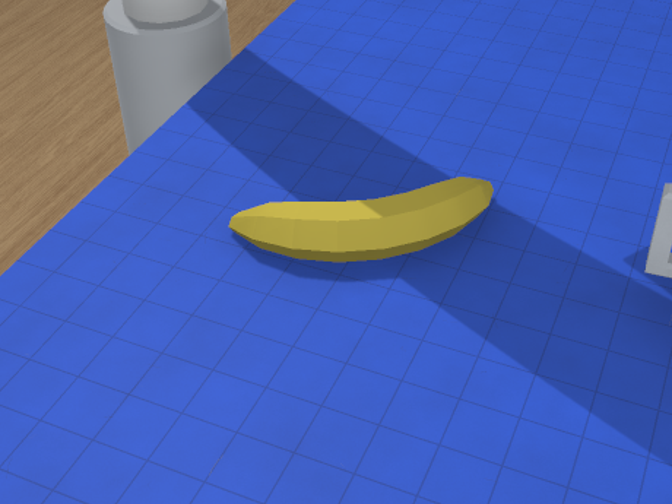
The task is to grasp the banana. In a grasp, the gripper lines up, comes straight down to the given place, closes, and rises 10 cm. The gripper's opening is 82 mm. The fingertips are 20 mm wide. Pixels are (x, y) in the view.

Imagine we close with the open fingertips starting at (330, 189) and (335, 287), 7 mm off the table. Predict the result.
It's held firmly, and lifts cleanly.
